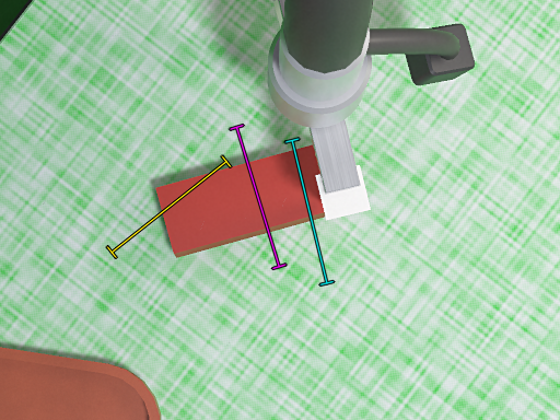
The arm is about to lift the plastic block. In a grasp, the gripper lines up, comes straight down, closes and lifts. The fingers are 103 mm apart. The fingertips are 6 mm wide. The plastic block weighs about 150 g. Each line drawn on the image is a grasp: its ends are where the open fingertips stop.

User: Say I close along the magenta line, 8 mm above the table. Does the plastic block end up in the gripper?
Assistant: Yes
